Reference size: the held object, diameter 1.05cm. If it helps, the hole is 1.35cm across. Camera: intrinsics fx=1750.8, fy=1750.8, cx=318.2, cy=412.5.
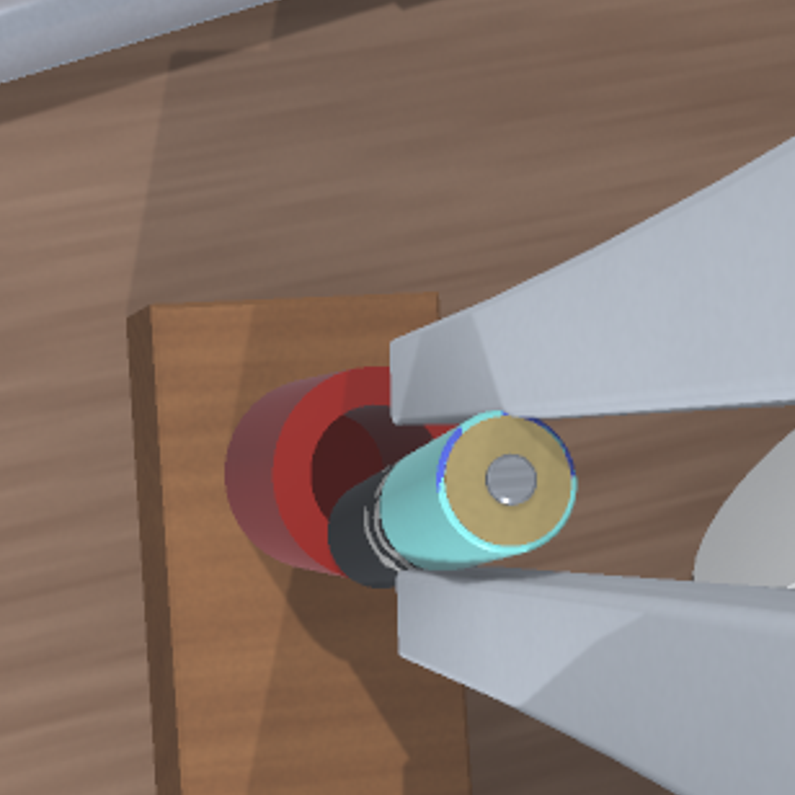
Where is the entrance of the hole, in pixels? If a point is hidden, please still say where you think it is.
(377, 473)
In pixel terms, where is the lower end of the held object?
(379, 534)
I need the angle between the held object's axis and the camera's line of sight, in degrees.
13
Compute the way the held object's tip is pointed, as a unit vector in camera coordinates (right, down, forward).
[-0.18, 0.16, 0.97]
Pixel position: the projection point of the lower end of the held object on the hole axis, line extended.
(379, 473)
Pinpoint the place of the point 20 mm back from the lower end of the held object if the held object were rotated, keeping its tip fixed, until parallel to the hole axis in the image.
(447, 542)
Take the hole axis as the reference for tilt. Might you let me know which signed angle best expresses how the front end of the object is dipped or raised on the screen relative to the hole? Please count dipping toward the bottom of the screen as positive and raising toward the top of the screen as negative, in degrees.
+7°
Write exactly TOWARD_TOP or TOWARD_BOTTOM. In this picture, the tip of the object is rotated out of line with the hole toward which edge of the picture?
TOWARD_BOTTOM
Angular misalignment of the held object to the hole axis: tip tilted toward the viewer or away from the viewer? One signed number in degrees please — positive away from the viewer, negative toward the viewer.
+5
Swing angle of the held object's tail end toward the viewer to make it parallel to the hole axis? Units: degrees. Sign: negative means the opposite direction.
-5
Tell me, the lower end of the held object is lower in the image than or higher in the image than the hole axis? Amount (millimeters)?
6 mm lower
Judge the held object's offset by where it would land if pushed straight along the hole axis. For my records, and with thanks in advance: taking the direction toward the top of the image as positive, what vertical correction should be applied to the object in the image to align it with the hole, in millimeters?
+6 mm
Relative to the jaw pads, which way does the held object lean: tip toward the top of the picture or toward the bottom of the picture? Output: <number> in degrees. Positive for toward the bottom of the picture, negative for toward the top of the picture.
+7
